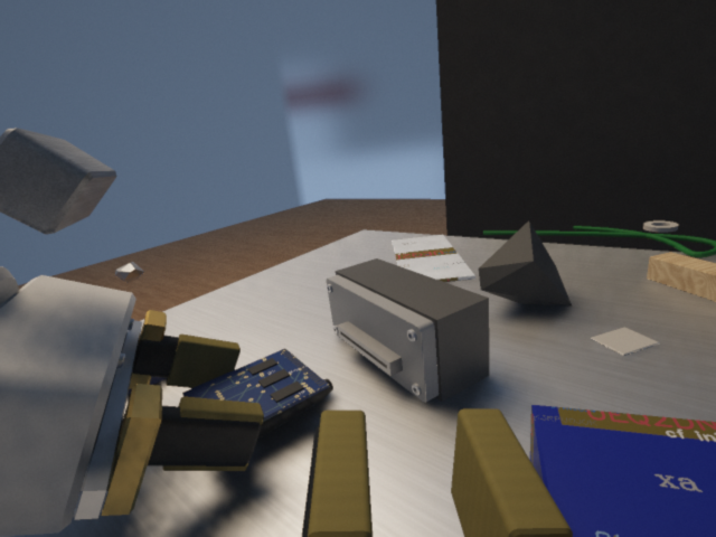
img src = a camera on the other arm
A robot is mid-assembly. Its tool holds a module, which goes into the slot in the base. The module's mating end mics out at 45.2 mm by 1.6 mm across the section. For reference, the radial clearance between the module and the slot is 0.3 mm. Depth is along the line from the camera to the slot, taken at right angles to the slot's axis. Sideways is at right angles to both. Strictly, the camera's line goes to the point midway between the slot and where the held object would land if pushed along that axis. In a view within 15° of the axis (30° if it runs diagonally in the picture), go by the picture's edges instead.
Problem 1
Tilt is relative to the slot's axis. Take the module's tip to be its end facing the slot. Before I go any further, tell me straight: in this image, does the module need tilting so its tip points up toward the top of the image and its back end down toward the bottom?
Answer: No

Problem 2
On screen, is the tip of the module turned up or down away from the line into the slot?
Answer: up

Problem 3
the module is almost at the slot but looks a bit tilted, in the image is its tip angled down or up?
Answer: its tip is angled up.

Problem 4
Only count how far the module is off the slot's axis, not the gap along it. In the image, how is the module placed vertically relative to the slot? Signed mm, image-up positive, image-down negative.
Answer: +3 mm

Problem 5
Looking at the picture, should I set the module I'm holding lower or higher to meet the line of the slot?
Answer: lower

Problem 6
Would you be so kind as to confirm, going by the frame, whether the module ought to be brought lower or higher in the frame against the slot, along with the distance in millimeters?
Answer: Lower, 3 mm

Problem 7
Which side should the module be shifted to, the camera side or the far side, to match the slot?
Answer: The camera side, 4 mm.

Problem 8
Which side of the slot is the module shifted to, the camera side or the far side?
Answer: The far side, 4 mm.

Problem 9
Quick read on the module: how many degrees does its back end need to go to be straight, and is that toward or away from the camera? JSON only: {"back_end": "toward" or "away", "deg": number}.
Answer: {"back_end": "away", "deg": 4}

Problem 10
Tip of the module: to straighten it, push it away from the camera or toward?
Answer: Toward
